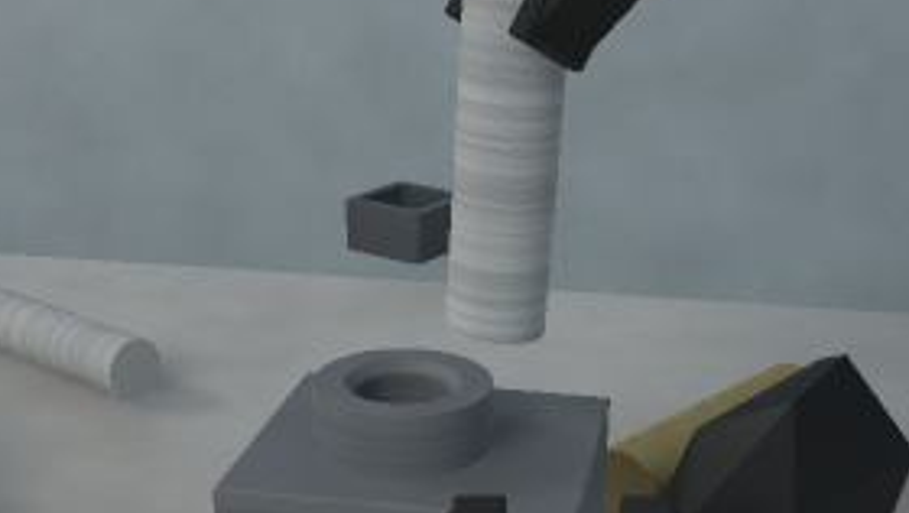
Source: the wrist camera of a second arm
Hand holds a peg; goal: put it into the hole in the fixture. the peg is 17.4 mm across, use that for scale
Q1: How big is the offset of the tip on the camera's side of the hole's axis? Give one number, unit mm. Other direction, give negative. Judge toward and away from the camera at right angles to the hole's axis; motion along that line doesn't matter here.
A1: 10
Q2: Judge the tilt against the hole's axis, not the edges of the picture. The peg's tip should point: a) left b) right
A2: b
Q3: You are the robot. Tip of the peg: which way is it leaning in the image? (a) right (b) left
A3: b
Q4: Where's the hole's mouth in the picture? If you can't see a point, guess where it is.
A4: (403, 380)
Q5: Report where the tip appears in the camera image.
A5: (495, 328)
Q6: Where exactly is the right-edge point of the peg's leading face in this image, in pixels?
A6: (544, 331)
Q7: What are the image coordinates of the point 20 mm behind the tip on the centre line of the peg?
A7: (502, 216)
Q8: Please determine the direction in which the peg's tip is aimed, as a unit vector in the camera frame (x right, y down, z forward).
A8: [-0.07, 0.90, 0.42]
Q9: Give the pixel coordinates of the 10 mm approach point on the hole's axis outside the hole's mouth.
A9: (402, 329)
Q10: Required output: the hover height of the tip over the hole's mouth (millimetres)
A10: 14
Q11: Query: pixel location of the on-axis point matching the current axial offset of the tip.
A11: (402, 308)
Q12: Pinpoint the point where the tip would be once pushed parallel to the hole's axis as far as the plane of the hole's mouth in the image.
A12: (493, 402)
